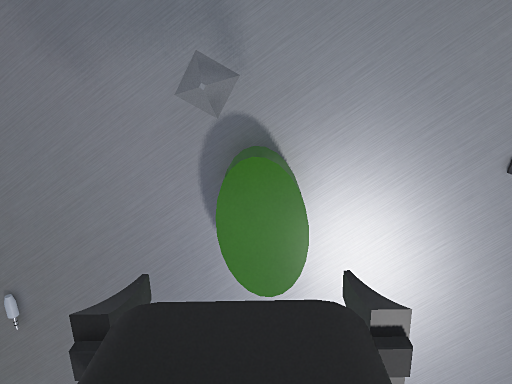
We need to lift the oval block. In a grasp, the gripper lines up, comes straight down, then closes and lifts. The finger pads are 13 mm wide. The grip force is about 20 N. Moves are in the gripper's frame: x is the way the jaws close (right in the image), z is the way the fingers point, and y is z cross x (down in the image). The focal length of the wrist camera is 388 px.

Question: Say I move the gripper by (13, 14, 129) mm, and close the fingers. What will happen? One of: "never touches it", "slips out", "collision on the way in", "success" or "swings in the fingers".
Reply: success

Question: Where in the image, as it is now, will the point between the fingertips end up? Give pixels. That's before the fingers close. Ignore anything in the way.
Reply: (270, 212)

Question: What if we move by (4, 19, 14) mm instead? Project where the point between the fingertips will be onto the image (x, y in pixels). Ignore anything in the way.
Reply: (256, 301)

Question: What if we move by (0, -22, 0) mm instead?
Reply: (244, 240)

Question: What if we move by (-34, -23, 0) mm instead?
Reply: (166, 240)

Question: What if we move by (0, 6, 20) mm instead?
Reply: (248, 274)
